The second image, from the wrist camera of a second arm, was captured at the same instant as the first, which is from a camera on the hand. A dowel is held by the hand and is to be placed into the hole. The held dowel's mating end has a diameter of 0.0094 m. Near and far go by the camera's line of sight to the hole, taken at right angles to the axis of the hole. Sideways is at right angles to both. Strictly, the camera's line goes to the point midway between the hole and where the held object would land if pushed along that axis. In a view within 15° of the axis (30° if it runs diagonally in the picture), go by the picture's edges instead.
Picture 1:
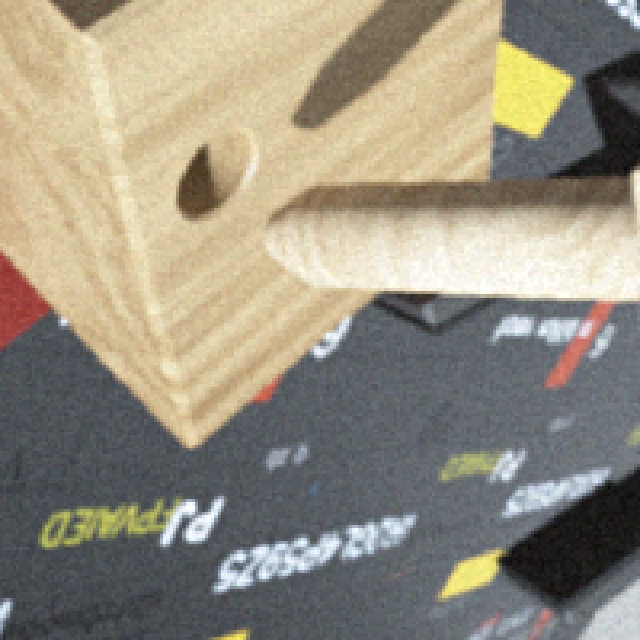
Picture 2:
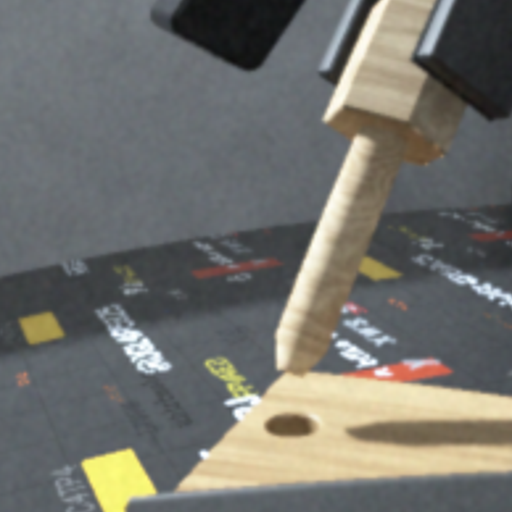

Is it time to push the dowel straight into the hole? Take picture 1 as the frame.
No. Swing the dowel's rear end 25 degrees toward the bottom of the picture and 24 degrees further from the camera, pivoting on its tip. Then guide it straight in.
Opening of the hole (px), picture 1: (218, 175)
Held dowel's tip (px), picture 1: (283, 234)
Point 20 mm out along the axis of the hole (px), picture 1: (351, 291)
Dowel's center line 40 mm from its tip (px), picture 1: (625, 238)
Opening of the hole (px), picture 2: (293, 424)
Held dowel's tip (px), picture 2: (290, 373)
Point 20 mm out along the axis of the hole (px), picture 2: (288, 322)
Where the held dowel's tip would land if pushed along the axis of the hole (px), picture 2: (292, 424)
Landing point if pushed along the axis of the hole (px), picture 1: (217, 176)
